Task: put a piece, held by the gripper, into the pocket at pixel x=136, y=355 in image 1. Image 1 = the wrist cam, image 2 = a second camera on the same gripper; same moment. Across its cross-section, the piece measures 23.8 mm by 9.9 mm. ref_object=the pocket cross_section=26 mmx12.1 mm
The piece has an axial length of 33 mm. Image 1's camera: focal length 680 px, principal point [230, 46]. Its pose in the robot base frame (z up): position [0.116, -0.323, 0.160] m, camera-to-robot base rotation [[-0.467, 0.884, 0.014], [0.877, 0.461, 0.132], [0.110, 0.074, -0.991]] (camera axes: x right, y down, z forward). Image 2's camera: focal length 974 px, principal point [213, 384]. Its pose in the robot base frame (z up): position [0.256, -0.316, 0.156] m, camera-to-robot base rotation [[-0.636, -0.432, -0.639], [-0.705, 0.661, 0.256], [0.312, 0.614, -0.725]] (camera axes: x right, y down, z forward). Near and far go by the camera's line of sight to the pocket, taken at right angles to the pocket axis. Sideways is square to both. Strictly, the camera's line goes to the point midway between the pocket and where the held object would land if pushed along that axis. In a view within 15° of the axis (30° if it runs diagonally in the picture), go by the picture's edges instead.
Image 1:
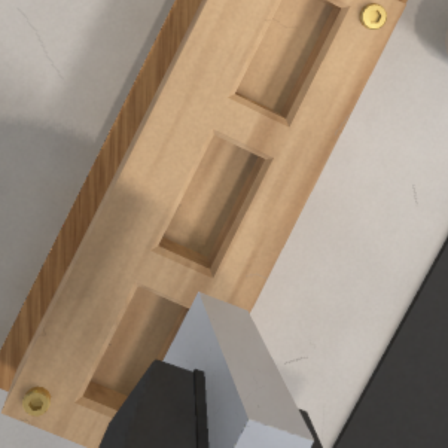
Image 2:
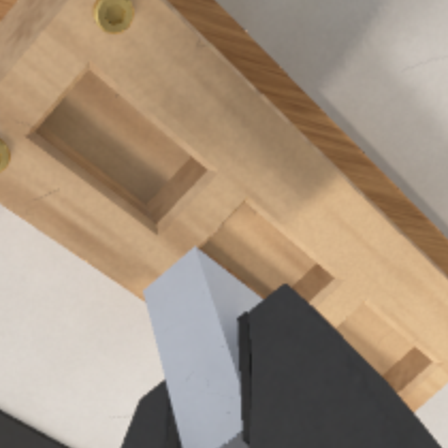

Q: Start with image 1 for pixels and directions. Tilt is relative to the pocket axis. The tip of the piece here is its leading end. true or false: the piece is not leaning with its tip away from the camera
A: true

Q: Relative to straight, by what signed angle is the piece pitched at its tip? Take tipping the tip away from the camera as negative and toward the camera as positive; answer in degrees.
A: +4°

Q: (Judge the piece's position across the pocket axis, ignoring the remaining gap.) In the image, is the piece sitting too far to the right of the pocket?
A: Yes

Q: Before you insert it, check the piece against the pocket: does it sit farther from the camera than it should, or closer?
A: Closer

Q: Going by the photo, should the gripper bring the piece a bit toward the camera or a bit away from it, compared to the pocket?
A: A bit away from the camera, 11.5 mm.
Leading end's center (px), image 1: [192, 361]
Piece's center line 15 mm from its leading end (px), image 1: [210, 419]
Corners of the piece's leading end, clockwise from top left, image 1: [198, 291], [247, 310], [186, 430], [135, 414]
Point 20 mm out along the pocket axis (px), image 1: [133, 414]
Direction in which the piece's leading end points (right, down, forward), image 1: [-0.24, -0.14, 0.96]
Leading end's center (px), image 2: [223, 309]
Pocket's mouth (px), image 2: [126, 155]
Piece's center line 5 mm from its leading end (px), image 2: [231, 332]
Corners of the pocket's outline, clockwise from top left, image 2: [90, 71], [210, 173], [158, 227], [35, 134]
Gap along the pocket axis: 24.6 mm
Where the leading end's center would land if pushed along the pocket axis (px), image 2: [175, 225]
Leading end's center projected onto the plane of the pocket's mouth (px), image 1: [185, 299]
